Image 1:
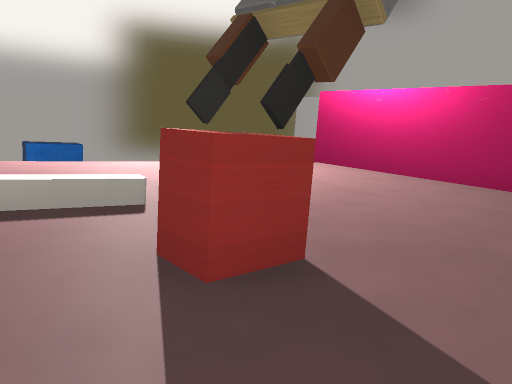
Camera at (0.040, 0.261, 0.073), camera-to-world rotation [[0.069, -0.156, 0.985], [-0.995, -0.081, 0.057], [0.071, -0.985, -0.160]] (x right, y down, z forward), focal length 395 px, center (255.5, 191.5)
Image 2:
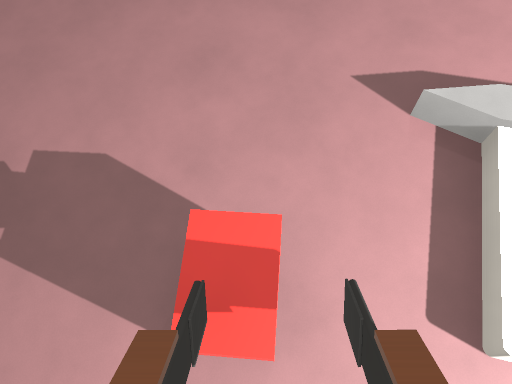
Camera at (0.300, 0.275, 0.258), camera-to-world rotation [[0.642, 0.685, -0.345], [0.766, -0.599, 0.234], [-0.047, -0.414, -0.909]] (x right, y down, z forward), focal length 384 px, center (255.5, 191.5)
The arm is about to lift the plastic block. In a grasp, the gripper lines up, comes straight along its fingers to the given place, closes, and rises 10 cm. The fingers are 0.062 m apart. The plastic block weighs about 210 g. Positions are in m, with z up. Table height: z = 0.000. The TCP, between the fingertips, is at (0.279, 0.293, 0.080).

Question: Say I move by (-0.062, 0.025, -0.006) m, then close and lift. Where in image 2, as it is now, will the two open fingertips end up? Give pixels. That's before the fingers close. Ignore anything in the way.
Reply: (175, 181) and (291, 179)

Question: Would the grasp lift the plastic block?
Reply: No
